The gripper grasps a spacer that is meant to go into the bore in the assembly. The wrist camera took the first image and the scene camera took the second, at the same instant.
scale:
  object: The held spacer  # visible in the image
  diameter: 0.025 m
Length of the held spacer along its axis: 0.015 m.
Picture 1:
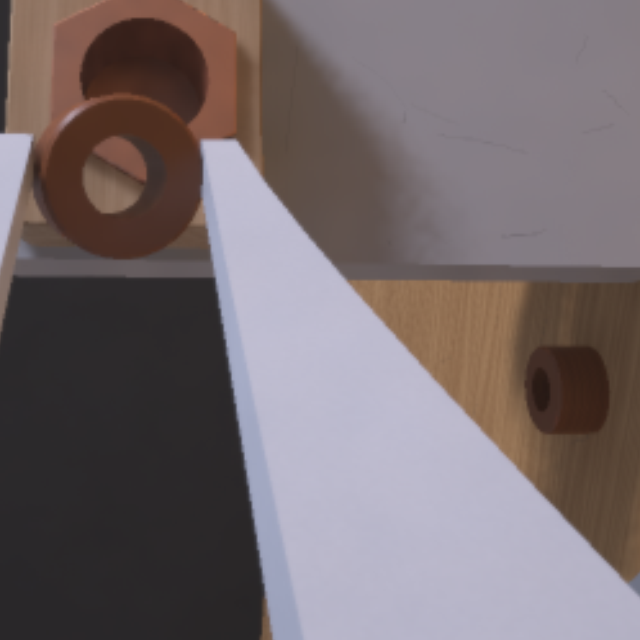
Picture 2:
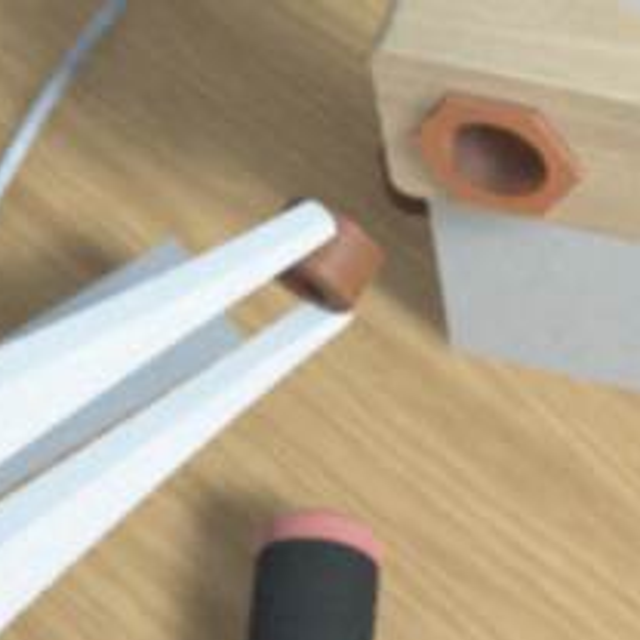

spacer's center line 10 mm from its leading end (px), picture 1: [119, 176]
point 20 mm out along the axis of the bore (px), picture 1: [148, 43]
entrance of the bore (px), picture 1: [145, 78]
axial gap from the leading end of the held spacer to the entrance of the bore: 33.6 mm
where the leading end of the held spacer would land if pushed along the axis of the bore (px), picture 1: [109, 213]
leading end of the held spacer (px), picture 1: [108, 174]
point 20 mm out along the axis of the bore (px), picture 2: [471, 227]
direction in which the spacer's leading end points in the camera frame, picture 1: [-0.32, -0.05, 0.95]
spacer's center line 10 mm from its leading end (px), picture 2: [313, 267]
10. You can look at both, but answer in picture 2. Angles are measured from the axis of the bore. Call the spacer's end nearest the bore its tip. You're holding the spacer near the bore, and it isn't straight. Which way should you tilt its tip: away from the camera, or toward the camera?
away
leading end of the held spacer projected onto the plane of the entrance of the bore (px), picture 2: [380, 119]
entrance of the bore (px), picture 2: [495, 160]
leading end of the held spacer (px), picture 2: [335, 231]
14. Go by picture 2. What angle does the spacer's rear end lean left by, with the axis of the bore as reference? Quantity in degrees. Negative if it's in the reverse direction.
10
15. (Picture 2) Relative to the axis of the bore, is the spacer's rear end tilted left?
yes
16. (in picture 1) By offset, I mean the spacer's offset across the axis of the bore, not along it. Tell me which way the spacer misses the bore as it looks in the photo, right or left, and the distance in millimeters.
Left, 6.4 millimeters
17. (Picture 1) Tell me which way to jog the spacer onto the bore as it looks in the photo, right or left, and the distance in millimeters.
Right, 6.4 millimeters
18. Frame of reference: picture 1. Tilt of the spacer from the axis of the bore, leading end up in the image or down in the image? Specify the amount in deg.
up, 14°
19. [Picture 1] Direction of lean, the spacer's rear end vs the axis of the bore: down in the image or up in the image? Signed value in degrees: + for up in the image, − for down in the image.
-14
